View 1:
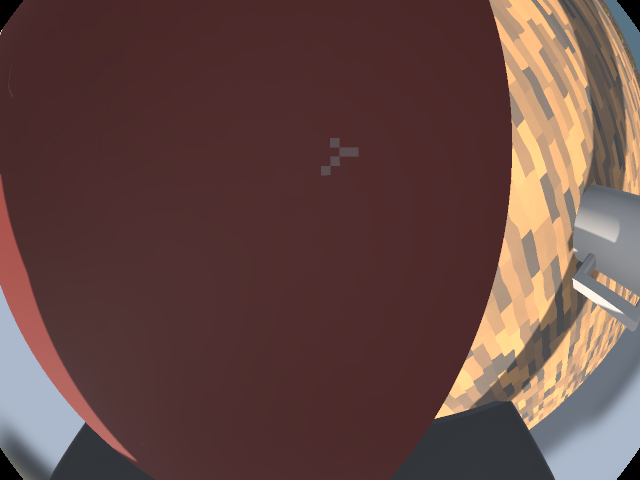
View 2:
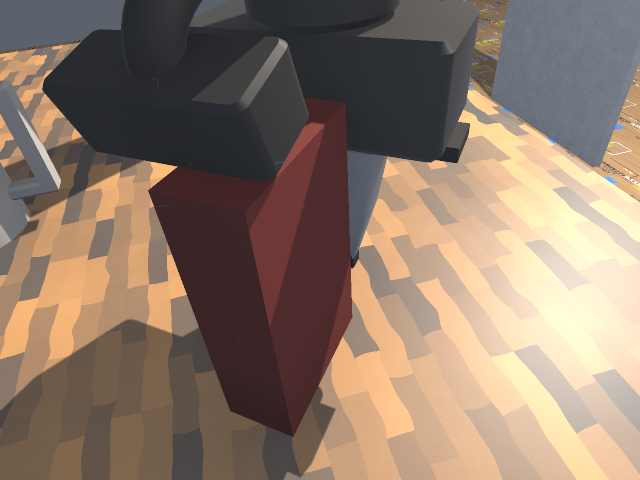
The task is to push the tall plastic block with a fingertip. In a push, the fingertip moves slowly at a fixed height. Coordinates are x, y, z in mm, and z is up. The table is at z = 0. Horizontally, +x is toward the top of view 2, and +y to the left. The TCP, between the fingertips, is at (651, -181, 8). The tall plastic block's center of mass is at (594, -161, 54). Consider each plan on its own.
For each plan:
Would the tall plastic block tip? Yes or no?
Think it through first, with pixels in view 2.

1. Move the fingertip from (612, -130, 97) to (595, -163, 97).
Center of mass: (281, 273)
Path: (180, 150) to (271, 172)
The push is 97 mm up, and the edge of the base is 15 mm past the center of mass.
Tipping takes table friction over about 0.2, and most tables have more.
Answer: Yes

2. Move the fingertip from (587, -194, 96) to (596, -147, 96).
Center of mass: (281, 273)
Path: (376, 181) to (221, 173)
The push is 96 mm up, and the edge of the base is 17 mm past the center of mass.
Tipping takes table friction over about 0.2, and most tables have more.
Answer: Yes
